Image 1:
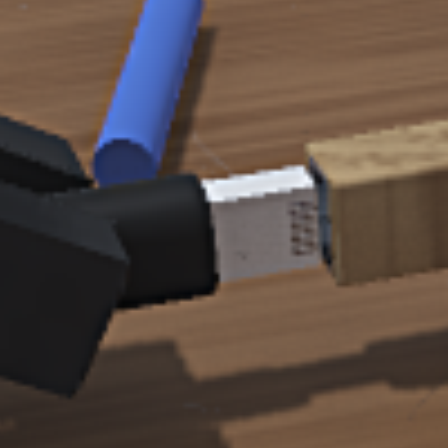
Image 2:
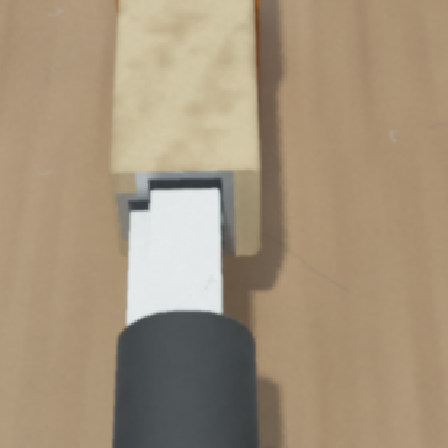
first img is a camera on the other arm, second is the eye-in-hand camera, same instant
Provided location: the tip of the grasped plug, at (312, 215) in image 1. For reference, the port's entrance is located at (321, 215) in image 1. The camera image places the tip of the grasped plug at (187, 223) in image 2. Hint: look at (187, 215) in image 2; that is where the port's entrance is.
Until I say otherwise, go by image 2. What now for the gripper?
It's lined up and straight, so push it straight in.

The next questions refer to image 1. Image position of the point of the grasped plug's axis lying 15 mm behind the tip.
(205, 233)

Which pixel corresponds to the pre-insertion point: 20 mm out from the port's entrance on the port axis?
(178, 239)

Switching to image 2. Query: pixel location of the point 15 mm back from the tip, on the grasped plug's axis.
(187, 353)

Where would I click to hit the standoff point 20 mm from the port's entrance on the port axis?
(186, 391)

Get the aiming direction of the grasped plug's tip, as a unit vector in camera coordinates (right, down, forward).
[0.00, -0.73, 0.68]

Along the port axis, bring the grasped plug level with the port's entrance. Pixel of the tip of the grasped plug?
(187, 214)

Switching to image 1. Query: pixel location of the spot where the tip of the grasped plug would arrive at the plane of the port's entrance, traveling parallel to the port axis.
(321, 214)
